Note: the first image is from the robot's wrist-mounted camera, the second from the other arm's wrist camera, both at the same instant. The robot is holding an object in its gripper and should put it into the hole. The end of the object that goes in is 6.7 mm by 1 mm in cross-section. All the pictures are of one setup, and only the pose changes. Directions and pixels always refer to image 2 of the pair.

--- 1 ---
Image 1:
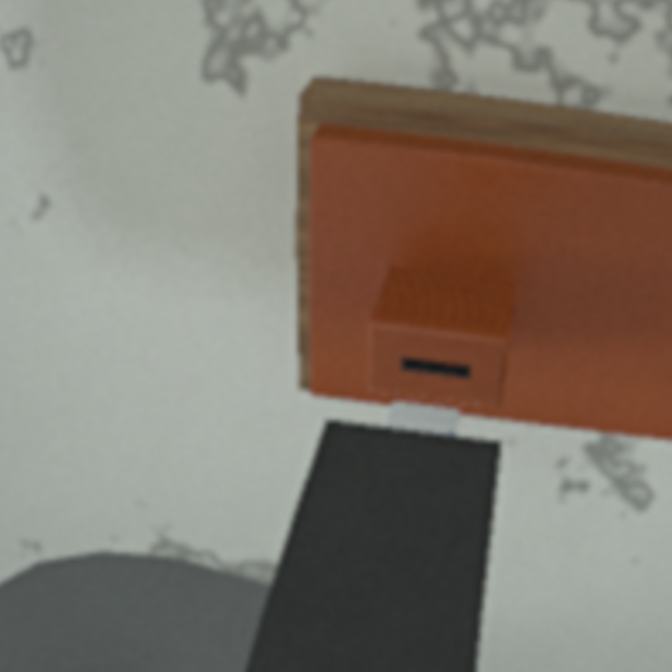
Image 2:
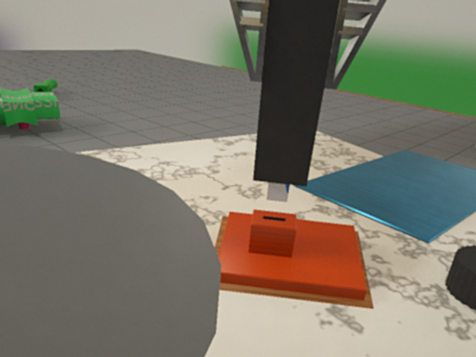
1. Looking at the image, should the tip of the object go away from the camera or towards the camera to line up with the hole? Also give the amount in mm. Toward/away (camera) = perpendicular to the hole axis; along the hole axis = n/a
0 mm

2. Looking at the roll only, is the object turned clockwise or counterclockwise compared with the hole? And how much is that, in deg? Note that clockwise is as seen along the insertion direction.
0°

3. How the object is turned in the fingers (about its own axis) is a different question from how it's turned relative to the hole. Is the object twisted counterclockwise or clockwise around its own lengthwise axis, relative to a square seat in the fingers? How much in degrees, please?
0°

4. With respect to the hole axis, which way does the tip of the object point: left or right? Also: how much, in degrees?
0°

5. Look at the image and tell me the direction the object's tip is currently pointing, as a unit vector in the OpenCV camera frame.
[-0.07, 0.81, 0.58]

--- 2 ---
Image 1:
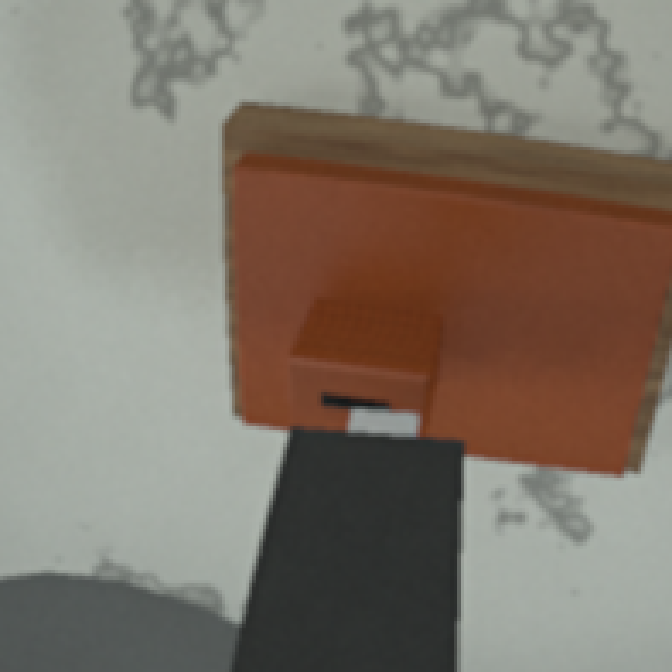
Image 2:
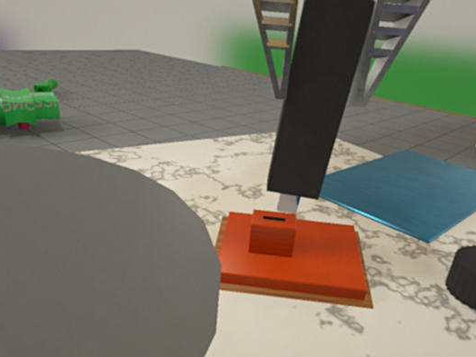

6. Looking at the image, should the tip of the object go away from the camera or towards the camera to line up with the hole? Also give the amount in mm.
towards, 1 mm

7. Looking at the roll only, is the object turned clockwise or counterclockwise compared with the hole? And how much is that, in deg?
counterclockwise, 1°

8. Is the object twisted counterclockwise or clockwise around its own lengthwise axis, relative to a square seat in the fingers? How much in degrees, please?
0°

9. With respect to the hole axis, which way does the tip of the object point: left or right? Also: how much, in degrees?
left, 5°

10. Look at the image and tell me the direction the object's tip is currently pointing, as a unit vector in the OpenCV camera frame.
[-0.15, 0.82, 0.55]

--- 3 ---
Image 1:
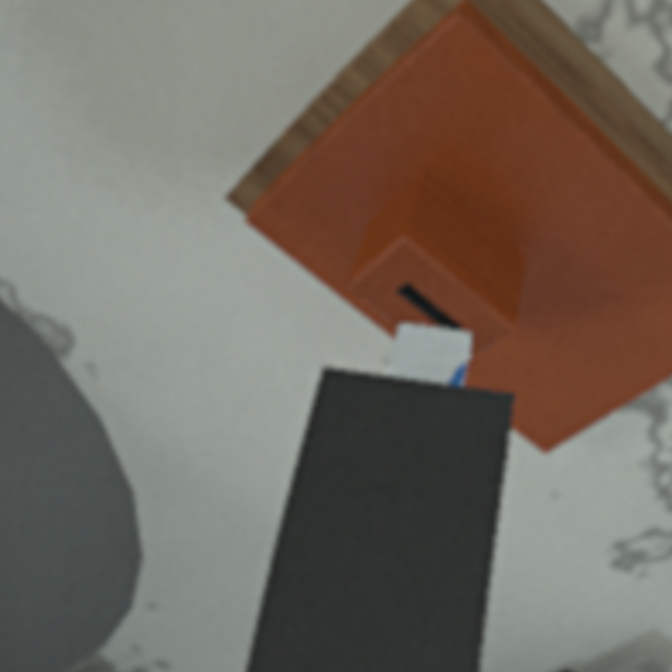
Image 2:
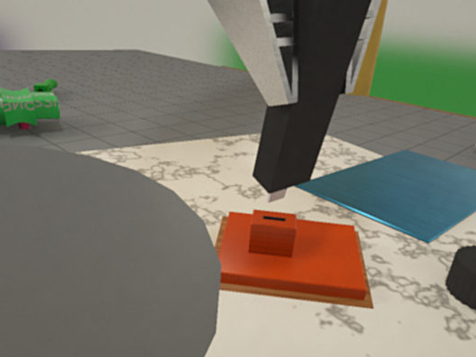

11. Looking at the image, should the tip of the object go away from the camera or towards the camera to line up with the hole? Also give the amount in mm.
towards, 3 mm

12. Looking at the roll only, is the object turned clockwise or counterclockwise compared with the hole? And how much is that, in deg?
counterclockwise, 39°

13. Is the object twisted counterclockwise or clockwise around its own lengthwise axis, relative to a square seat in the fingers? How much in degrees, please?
0°

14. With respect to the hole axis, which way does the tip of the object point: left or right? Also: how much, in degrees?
left, 6°

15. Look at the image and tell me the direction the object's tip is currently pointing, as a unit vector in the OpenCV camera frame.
[-0.15, 0.71, 0.69]

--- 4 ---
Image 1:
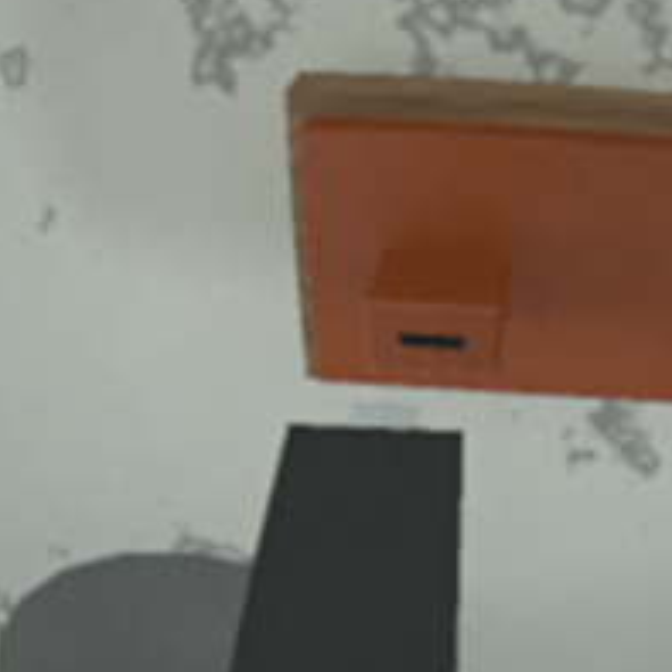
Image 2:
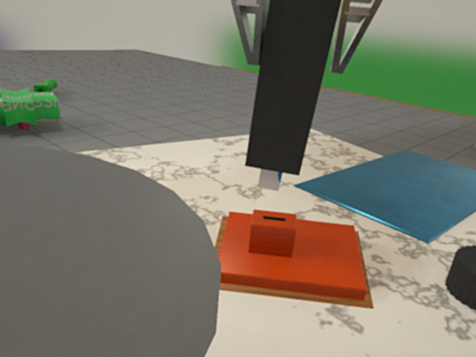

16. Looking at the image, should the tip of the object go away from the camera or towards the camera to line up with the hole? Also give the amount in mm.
0 mm

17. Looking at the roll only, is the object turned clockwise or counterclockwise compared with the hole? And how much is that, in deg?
clockwise, 1°

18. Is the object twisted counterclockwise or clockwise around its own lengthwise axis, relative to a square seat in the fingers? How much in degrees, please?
counterclockwise, 3°

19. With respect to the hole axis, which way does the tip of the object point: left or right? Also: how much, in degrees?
left, 4°

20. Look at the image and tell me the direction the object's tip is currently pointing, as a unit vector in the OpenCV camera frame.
[-0.13, 0.80, 0.58]
